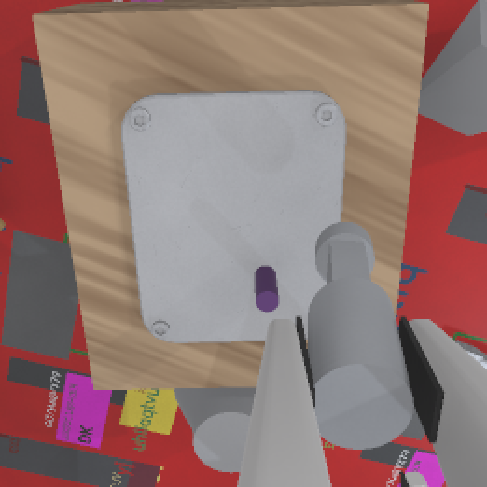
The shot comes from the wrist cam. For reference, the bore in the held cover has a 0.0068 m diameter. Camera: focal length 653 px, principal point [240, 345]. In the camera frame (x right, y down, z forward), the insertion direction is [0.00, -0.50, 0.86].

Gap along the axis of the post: 1 mm
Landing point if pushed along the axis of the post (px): [343, 246]
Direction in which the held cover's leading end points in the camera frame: [0.10, -0.51, 0.85]
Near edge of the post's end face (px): [264, 291]

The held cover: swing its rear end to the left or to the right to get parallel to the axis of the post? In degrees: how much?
6 degrees right

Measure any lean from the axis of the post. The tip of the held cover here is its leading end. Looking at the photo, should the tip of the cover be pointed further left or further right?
It should be pointed further left.
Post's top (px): [267, 301]
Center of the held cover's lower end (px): [343, 247]

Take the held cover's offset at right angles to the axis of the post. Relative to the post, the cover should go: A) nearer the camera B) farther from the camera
B
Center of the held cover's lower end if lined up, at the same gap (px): [267, 303]
